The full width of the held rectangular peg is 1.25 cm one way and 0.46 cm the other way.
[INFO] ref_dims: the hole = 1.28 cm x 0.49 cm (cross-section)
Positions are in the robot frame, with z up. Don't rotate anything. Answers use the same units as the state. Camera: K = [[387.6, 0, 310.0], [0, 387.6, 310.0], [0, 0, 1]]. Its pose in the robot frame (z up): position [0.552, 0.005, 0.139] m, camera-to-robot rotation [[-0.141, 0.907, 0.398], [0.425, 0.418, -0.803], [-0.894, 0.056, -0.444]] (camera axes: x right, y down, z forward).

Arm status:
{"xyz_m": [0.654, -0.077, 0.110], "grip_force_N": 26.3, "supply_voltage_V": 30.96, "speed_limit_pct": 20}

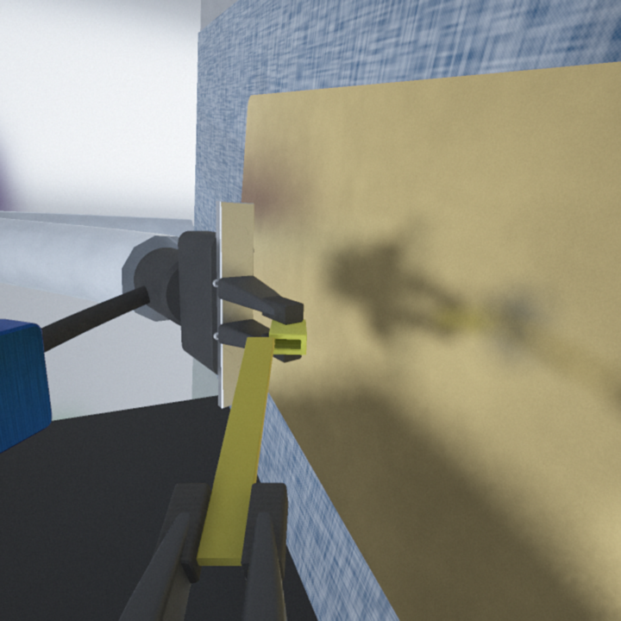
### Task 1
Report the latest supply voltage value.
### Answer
30.96 V
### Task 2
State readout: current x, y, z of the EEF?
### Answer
[0.654, -0.077, 0.110]
